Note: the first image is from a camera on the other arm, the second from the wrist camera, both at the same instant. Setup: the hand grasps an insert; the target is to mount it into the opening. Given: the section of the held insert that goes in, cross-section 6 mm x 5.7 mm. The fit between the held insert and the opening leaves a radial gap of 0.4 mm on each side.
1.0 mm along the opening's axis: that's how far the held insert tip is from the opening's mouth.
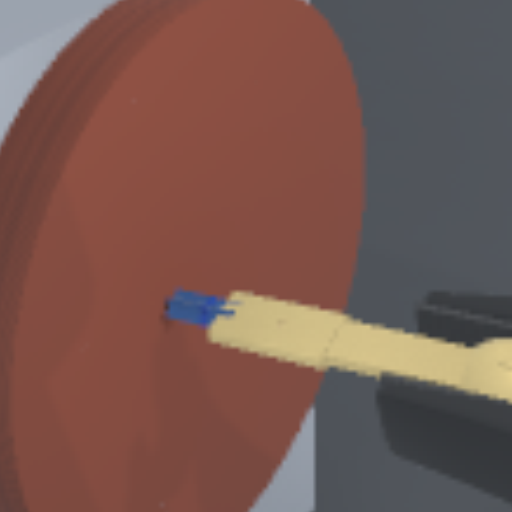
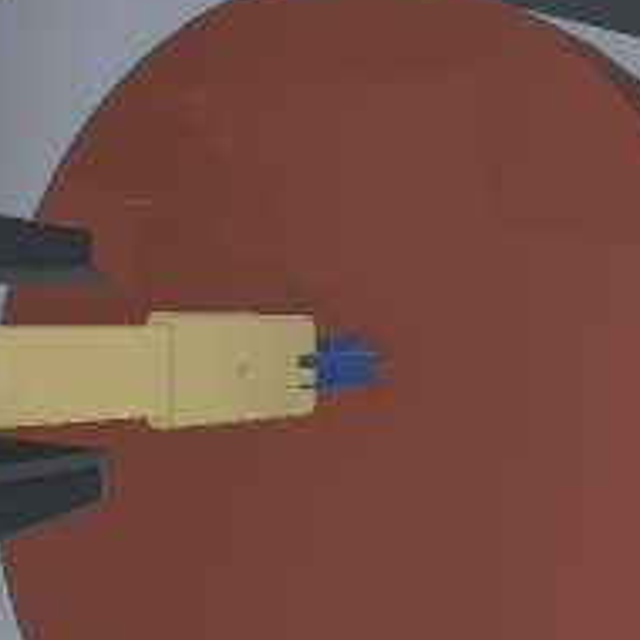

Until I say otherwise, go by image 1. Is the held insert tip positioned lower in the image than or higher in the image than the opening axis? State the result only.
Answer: Higher

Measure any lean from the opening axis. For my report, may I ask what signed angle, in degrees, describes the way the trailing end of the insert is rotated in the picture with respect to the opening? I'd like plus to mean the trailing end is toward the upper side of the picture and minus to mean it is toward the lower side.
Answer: +4°

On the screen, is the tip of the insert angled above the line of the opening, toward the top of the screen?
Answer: No

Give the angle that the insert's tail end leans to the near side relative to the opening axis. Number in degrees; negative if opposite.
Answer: 1

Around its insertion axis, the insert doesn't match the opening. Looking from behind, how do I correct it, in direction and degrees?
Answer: Clockwise by 18°

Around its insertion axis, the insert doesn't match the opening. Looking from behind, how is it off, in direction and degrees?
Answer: Counter-clockwise by 18°
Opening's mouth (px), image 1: (170, 311)
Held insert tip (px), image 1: (173, 305)
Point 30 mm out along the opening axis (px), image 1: (307, 354)
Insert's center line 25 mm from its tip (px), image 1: (288, 331)
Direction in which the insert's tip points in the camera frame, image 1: [-0.91, -0.23, 0.34]
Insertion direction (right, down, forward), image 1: [-0.90, -0.30, 0.32]
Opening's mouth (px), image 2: (352, 358)
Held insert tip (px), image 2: (358, 362)
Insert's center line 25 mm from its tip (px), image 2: (222, 367)
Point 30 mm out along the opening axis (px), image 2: (175, 352)
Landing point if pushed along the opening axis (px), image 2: (364, 362)
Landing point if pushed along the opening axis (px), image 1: (169, 303)

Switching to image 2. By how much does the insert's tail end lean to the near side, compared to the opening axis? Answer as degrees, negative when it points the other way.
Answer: 3

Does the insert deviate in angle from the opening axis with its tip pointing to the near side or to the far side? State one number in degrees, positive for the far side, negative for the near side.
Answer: 3
